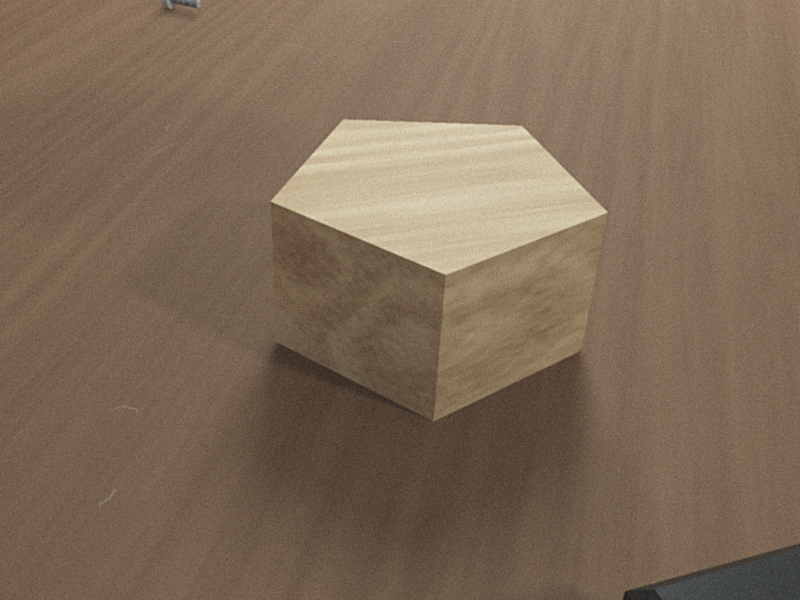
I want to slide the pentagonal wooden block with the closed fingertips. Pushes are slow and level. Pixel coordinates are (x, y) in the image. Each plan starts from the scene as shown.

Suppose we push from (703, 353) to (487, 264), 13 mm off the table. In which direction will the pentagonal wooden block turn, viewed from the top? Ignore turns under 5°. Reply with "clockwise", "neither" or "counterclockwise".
counterclockwise

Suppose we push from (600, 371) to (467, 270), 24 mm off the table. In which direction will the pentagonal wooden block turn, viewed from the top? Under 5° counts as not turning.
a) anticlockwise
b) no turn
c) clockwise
b

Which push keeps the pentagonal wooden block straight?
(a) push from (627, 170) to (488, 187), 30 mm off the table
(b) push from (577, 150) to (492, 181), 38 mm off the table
(b)
